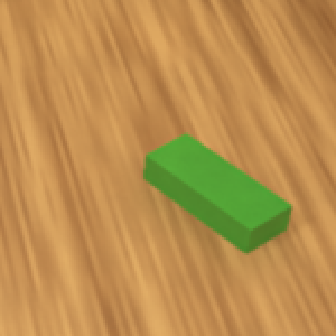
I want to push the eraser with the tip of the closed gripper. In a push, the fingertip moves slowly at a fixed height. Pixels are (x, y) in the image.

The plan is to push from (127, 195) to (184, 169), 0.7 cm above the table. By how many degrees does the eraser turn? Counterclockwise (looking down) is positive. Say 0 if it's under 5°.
-34

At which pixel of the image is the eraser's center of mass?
(215, 191)

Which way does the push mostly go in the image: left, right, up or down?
right
